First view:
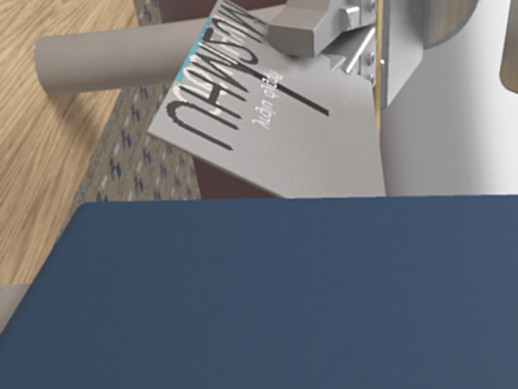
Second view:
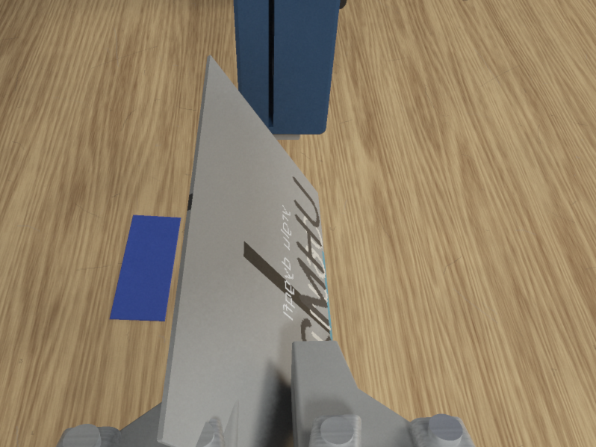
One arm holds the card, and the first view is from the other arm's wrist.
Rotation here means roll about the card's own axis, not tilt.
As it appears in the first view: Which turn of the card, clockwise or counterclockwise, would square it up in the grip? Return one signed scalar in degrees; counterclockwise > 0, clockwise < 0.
32
